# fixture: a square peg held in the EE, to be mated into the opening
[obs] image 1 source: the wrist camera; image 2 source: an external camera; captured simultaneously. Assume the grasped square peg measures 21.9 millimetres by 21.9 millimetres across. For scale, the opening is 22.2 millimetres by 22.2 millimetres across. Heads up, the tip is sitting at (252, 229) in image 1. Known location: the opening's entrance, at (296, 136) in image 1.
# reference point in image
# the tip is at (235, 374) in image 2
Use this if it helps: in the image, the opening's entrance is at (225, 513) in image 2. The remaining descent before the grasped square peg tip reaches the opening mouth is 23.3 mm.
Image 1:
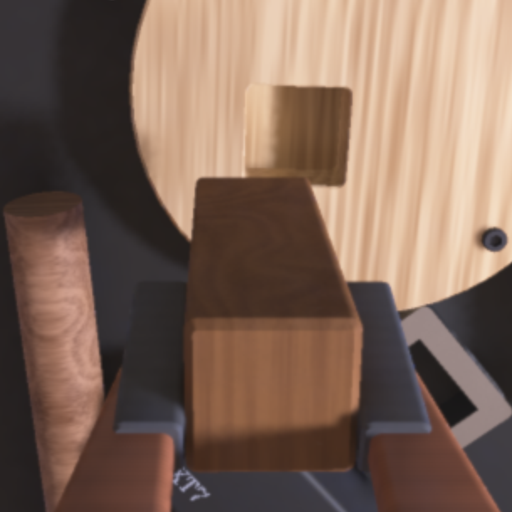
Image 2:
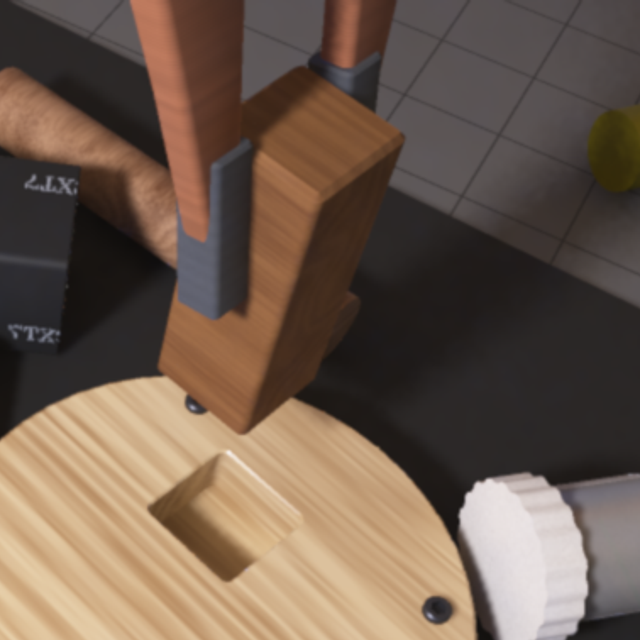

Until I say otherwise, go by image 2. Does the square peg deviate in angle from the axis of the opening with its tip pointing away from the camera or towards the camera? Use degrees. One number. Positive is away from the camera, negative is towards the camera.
0

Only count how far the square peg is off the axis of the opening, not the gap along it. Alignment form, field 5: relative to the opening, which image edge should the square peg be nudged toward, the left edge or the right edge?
Right edge

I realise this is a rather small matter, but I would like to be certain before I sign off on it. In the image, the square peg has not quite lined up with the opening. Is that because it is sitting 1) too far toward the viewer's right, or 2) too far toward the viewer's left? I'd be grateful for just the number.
2

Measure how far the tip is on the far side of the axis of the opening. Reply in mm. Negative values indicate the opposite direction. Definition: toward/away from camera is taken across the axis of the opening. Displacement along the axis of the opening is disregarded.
15.1

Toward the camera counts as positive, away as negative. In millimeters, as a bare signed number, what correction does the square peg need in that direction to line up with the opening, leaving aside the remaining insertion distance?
15.1

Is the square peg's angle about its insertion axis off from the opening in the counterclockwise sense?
Yes.

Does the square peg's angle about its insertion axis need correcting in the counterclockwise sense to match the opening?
No.

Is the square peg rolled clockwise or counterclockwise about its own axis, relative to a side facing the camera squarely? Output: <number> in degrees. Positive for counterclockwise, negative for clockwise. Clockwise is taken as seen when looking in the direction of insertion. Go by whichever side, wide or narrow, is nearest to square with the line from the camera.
-29
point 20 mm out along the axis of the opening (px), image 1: (306, 162)
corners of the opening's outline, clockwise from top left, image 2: (145, 507), (223, 448), (305, 519), (227, 583)
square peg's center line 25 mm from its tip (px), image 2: (262, 285)
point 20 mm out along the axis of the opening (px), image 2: (245, 456)
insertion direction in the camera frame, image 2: [-0.06, 0.53, 0.84]
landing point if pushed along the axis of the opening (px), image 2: (214, 445)
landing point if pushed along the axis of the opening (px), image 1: (247, 191)

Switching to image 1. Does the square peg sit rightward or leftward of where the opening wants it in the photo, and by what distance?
Leftward, 13.1 mm
